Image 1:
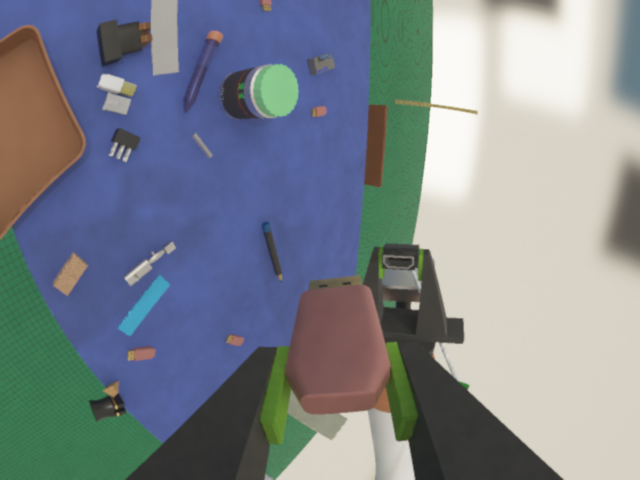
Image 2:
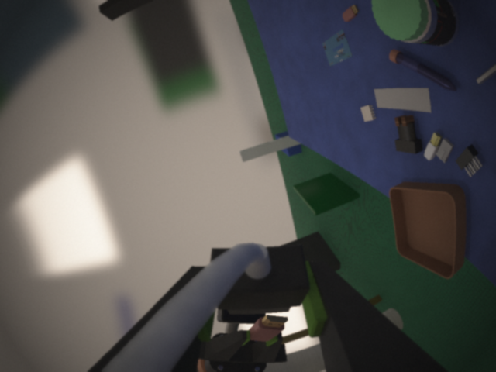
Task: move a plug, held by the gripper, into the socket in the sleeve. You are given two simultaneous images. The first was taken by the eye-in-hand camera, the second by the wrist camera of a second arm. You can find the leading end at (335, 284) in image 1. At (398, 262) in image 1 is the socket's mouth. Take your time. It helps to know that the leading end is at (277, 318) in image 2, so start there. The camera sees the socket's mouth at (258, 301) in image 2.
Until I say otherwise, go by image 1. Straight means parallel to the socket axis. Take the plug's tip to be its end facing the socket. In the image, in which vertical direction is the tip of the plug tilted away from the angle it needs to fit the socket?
Up
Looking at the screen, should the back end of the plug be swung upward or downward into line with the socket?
upward
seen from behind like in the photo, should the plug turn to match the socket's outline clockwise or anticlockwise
clockwise
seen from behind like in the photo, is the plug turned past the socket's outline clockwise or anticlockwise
anticlockwise
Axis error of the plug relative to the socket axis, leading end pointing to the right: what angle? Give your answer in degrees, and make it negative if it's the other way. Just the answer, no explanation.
-20
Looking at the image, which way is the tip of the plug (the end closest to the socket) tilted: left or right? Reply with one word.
left
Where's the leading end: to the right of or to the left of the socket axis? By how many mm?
11 mm left
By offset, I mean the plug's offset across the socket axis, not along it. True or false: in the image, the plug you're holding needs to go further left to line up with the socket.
False
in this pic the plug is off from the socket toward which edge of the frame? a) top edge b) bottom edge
a
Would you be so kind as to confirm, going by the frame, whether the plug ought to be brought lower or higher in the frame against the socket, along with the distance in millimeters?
Lower, 9 mm
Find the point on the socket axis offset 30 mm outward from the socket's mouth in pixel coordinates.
(390, 279)
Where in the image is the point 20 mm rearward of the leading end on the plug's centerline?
(336, 328)
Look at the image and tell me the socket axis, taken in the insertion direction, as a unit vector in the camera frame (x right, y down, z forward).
[0.38, -0.16, 0.91]
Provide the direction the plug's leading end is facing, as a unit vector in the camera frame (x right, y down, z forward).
[0.04, -0.31, 0.95]
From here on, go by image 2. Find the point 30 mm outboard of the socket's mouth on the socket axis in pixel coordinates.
(259, 321)
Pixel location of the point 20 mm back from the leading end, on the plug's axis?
(266, 329)
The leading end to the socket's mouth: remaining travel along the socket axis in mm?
67 mm
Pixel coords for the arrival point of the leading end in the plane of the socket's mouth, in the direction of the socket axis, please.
(291, 273)
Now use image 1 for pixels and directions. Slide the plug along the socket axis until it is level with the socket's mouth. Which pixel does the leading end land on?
(377, 243)
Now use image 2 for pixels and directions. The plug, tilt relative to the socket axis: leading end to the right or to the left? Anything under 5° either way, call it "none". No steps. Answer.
Right
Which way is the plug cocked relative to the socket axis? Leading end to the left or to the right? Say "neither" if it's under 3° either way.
Right
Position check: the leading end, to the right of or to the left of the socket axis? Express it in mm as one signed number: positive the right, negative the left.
9
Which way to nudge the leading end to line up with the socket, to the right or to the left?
Left
